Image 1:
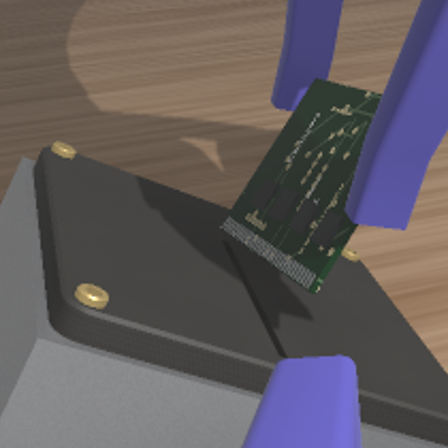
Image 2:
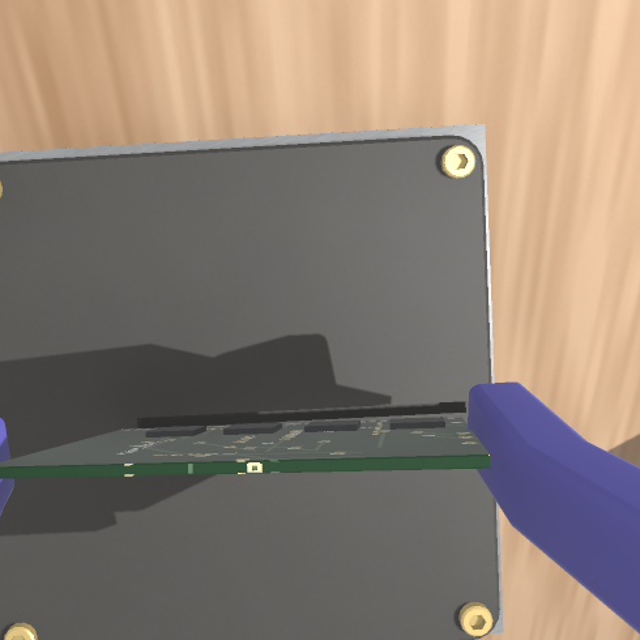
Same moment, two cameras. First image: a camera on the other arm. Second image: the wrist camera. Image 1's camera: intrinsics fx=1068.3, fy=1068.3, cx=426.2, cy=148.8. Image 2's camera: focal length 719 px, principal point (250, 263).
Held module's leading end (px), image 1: (261, 257)
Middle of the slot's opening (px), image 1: (251, 292)
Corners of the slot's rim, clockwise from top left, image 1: (221, 239), (229, 242), (287, 357), (278, 354)
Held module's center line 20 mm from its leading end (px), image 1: (305, 189)
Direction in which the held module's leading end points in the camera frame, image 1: [-0.52, 0.84, -0.13]
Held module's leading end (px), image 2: (283, 427)
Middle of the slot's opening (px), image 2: (300, 415)
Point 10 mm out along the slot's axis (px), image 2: (303, 429)
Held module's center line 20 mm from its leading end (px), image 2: (263, 439)
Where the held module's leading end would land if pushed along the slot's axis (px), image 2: (282, 416)
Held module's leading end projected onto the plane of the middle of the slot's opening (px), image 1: (247, 286)
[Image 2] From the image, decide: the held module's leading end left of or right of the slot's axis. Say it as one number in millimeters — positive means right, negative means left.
-3.7
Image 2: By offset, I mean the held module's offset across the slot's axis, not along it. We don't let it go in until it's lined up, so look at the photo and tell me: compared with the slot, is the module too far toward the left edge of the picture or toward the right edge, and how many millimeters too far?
Toward the left edge, 3.7 mm
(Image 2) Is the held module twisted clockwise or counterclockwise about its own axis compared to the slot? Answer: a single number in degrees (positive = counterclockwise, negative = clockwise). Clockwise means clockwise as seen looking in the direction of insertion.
1
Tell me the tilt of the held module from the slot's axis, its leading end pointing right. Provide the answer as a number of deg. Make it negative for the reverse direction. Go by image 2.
10
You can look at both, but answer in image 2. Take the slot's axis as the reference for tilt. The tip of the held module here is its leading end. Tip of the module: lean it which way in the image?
Left
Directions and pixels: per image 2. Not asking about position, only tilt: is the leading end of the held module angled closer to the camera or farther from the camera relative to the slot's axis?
Farther
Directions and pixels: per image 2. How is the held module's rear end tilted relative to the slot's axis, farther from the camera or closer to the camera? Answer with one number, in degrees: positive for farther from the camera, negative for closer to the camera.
-12
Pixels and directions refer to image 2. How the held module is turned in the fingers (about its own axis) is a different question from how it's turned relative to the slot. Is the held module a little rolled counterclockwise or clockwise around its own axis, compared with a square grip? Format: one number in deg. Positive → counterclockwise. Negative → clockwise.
0
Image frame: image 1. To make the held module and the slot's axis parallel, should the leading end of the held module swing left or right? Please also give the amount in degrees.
6 deg right
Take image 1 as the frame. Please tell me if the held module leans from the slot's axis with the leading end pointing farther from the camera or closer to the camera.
Closer
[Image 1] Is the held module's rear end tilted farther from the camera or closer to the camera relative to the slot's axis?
Farther
